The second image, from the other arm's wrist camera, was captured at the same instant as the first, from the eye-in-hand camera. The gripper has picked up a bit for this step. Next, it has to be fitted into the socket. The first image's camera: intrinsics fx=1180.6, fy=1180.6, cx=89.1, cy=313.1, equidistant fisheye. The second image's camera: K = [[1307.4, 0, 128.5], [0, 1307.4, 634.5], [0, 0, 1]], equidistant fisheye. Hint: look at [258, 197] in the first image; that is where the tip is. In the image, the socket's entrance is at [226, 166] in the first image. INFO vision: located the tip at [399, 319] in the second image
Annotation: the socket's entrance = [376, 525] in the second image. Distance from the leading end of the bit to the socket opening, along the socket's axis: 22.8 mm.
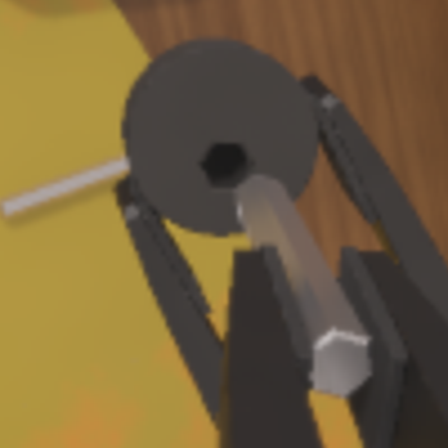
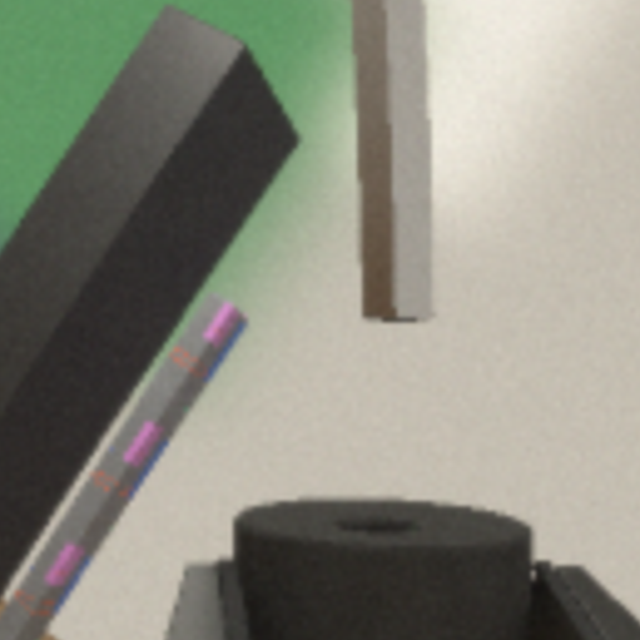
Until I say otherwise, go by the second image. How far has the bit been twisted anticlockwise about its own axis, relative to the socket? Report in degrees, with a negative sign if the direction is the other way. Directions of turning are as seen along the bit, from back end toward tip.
-16
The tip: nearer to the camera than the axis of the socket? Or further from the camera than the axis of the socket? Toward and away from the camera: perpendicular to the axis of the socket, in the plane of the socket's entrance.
nearer
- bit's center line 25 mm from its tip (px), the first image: [284, 250]
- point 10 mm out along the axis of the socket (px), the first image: [234, 177]
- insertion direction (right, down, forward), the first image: [-0.02, -0.31, 0.95]
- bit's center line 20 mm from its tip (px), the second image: [394, 133]
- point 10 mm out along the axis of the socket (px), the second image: [379, 435]
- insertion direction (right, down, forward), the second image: [0.00, 0.97, 0.25]
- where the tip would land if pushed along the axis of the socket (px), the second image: [393, 528]
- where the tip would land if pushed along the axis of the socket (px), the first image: [238, 170]
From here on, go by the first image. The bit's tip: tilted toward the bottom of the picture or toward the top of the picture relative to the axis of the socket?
up
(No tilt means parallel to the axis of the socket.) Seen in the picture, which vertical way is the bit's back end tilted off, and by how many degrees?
Down, 5°
